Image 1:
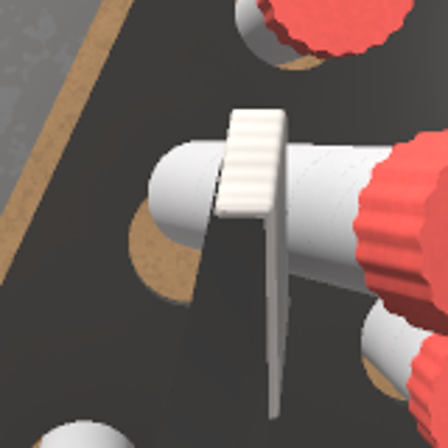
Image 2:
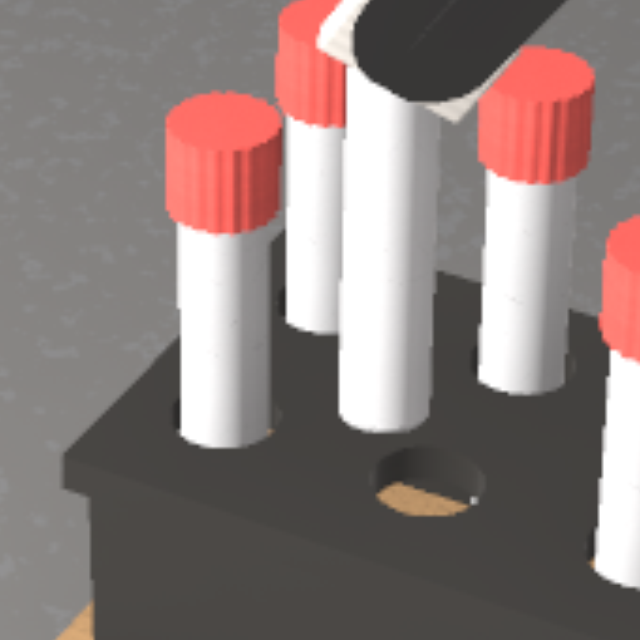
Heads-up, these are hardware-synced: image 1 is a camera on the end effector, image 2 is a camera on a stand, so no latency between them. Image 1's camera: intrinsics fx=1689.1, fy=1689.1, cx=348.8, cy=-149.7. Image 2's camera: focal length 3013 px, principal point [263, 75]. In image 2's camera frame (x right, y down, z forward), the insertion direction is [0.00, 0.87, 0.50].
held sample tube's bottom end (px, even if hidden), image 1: [196, 193]
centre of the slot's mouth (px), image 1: [191, 241]
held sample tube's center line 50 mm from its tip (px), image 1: [320, 211]
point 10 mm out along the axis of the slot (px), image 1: [194, 246]
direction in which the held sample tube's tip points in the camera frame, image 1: [-0.35, 0.15, 0.93]
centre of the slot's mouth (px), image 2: [427, 480]
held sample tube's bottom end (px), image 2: [383, 416]
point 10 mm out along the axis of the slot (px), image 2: [429, 428]
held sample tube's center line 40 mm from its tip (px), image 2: [391, 168]
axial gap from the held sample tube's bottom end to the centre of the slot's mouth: 11.7 mm
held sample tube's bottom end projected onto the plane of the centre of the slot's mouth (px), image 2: [381, 477]
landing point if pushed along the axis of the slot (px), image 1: [193, 190]
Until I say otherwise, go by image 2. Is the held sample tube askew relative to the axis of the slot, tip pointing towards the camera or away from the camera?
towards
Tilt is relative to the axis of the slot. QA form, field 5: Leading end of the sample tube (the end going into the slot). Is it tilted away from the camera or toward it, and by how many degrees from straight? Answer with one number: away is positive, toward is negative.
-13.0°
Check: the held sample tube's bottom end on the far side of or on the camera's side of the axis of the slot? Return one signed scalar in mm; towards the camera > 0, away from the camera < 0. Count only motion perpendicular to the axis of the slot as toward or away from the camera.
-0.3
